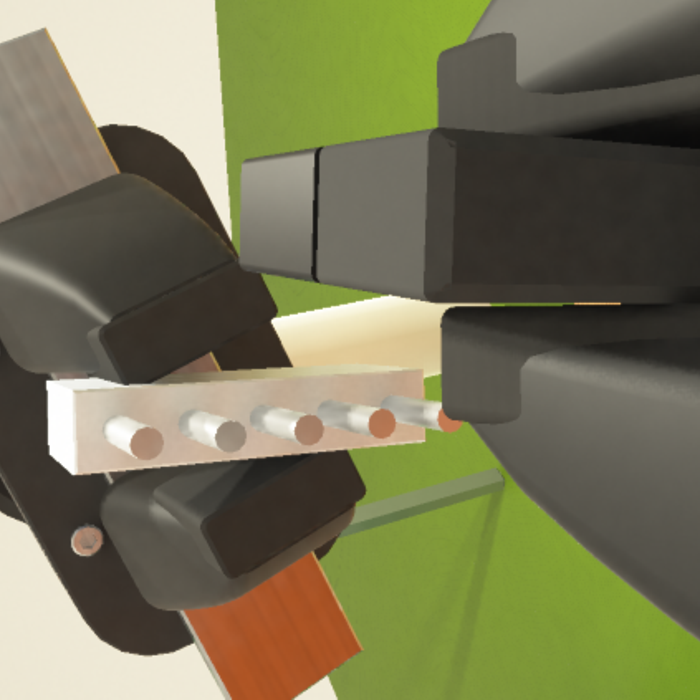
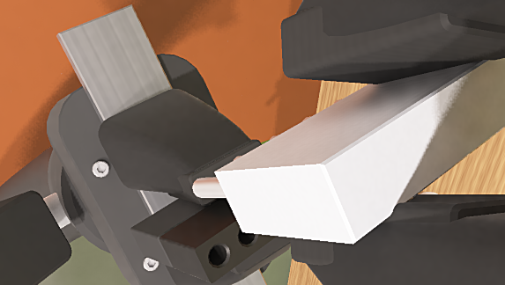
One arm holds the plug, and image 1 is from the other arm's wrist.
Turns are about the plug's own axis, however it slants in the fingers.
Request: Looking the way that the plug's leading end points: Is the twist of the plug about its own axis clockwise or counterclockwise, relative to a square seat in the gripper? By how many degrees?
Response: counterclockwise, 25 degrees
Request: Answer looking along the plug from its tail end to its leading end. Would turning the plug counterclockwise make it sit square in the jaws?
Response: no
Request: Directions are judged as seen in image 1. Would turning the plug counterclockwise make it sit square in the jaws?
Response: yes
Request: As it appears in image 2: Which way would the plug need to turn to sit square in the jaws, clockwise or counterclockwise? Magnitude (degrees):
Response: clockwise, 25 degrees
